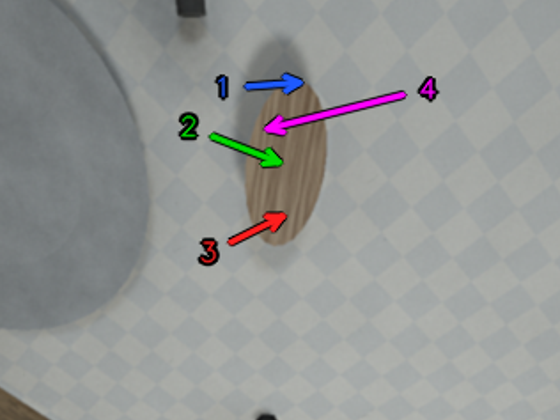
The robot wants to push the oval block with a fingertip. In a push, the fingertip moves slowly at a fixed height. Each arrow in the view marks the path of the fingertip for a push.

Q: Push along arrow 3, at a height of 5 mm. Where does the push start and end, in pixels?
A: From [230, 242] to [282, 216]

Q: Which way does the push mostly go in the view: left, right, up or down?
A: right

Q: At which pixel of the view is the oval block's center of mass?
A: [285, 166]

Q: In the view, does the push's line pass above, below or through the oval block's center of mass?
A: Below it

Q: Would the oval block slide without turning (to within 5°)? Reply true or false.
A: false
